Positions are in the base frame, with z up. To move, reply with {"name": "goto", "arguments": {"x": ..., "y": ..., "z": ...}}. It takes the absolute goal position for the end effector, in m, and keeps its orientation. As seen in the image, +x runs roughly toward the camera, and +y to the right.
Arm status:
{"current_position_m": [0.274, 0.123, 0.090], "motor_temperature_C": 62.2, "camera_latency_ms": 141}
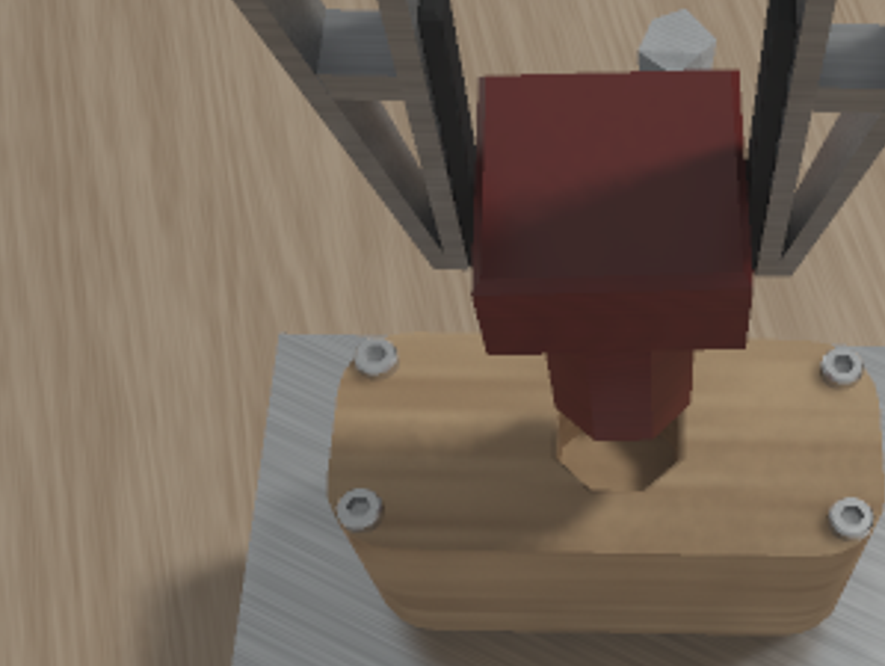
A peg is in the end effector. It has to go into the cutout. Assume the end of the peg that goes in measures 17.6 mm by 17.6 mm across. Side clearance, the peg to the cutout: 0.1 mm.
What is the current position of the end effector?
[0.274, 0.123, 0.090]

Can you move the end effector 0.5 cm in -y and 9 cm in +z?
{"name": "goto", "arguments": {"x": 0.274, "y": 0.118, "z": 0.180}}

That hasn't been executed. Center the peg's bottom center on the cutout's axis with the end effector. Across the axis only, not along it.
{"name": "goto", "arguments": {"x": 0.272, "y": 0.122, "z": 0.090}}

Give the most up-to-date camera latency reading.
141 ms
